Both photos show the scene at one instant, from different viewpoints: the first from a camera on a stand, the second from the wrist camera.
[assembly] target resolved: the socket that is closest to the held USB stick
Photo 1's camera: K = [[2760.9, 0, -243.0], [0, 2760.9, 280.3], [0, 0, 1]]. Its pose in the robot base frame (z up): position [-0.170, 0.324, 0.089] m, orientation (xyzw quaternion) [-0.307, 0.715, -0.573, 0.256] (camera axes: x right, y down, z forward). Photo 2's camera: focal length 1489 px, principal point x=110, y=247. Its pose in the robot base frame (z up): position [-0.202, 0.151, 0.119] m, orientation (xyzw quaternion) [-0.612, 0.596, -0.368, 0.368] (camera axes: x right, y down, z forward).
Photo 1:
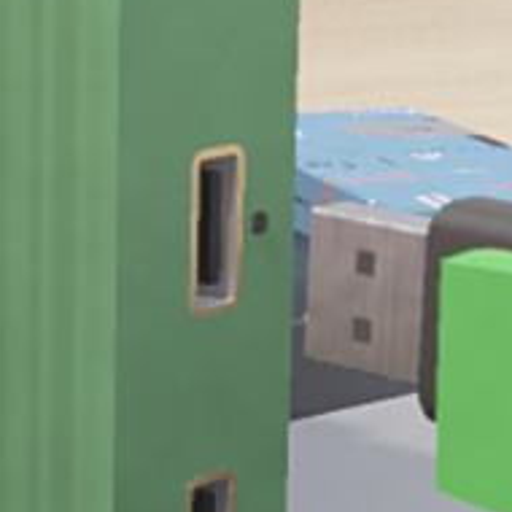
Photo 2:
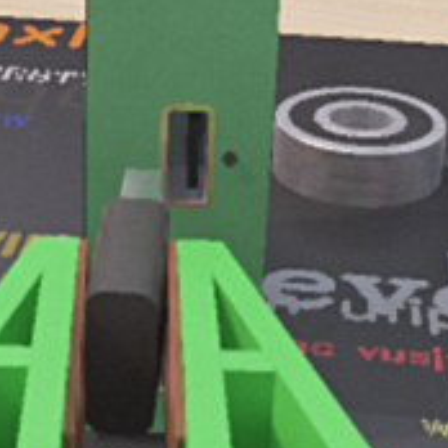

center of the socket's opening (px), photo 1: x=216, y=231
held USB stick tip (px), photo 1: x=324, y=279
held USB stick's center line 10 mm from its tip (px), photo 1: x=428, y=302
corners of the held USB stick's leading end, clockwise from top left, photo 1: x=309, y=207, x=347, y=200, x=339, y=348, x=302, y=358
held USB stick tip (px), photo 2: x=143, y=214
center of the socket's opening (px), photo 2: x=186, y=157
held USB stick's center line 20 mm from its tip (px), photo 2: x=129, y=301
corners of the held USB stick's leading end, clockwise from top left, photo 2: x=125, y=167, x=164, y=169, x=161, y=260, x=123, y=258
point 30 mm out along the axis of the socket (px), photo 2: x=189, y=269
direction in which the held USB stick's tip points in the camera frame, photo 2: [0.09, -0.48, 0.87]
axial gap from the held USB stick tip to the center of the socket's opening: 14.9 mm
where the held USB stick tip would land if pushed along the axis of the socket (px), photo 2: x=145, y=163
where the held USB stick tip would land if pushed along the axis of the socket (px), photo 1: x=176, y=252
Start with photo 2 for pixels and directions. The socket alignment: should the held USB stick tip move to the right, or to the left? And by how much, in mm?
right, 5.2 mm
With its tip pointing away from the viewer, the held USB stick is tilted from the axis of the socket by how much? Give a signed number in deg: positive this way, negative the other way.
-1.3
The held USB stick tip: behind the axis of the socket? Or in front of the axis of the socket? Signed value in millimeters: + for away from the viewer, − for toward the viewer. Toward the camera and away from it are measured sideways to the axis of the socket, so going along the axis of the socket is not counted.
+0.9
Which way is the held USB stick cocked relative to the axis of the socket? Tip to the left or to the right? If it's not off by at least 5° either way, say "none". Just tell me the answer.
none
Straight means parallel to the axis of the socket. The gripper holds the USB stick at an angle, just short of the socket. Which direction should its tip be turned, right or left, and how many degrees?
Left, 3.1 degrees
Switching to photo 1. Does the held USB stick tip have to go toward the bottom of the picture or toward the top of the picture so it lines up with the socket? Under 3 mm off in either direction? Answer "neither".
neither
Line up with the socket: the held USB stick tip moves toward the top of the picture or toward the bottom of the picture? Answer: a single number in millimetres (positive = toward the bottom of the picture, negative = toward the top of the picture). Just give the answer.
-2.3
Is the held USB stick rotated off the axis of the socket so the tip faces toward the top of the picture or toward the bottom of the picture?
up
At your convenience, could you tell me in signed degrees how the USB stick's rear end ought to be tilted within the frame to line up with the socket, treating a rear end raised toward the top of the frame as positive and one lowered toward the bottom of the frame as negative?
+2.1°
